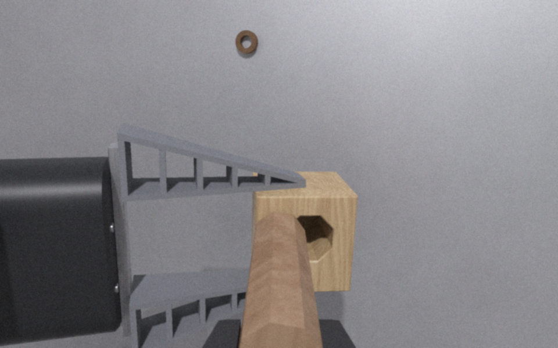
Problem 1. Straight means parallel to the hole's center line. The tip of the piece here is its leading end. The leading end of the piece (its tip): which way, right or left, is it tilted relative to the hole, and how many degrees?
Right, 5°

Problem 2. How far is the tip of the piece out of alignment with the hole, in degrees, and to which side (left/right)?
5 degrees, right

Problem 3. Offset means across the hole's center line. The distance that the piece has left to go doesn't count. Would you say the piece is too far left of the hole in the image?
Yes

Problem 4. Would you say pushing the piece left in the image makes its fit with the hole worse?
Yes

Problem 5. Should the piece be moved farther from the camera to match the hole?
Yes
